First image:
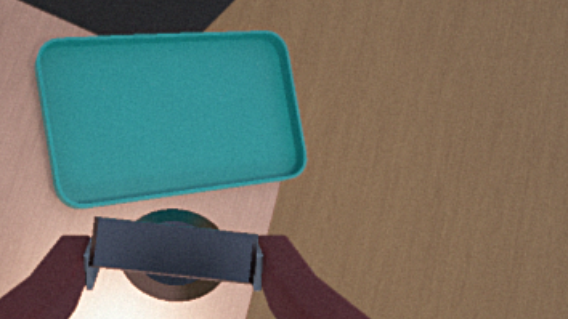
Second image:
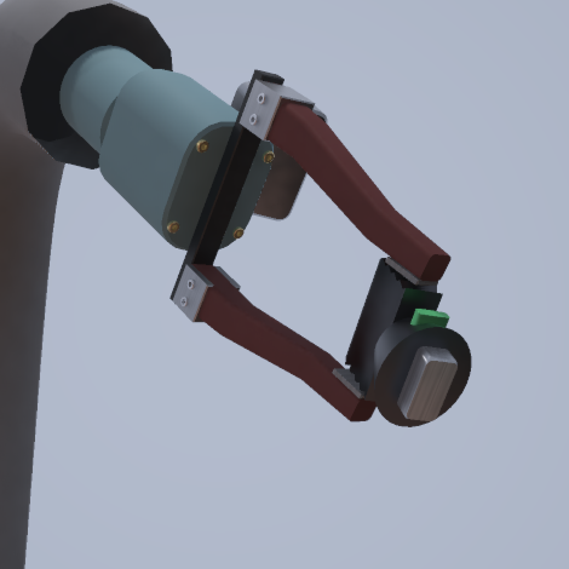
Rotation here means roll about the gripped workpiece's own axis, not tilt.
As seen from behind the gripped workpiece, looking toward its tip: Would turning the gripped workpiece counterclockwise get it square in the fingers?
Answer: yes
